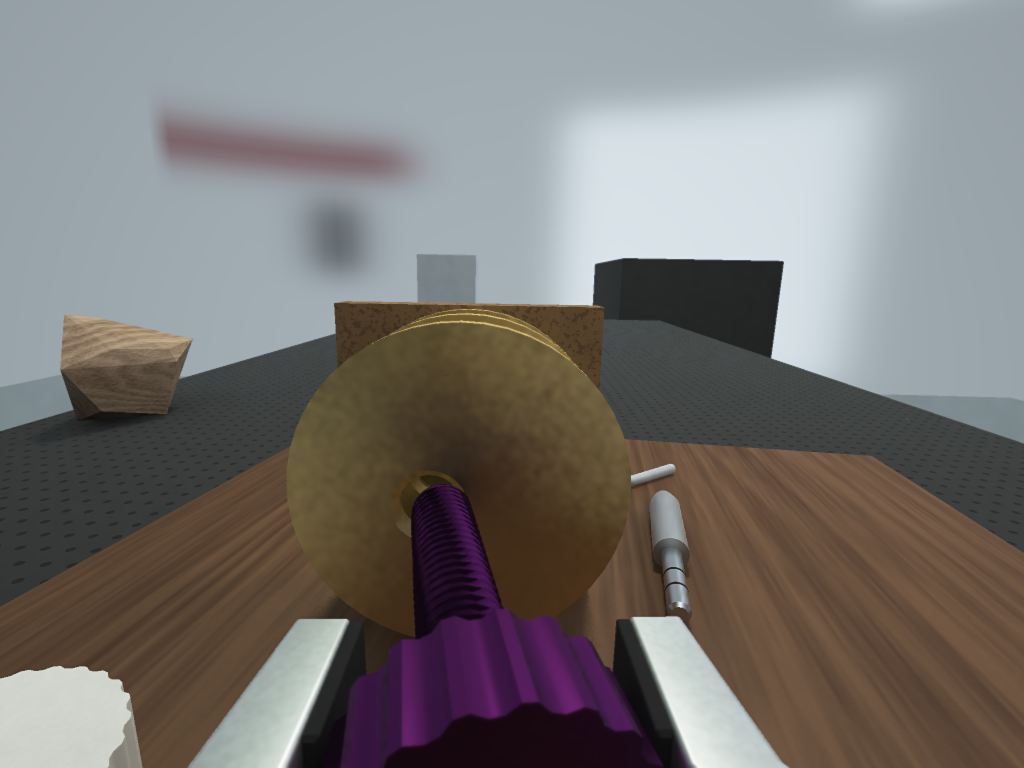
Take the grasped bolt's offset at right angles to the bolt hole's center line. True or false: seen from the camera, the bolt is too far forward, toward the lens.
True

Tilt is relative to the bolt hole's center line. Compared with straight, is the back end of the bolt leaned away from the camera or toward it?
Toward the camera

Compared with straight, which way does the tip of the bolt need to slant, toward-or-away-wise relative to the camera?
Toward the camera

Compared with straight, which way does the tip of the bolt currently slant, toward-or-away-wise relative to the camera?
Away from the camera

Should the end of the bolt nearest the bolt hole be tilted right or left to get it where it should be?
right

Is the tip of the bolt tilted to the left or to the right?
The tip is tilted to the left.

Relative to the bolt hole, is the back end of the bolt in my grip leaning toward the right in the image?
Yes

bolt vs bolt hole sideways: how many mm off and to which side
3 mm, right

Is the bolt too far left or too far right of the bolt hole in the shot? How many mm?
Right, 3 mm

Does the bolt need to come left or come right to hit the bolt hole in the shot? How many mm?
Left, 3 mm
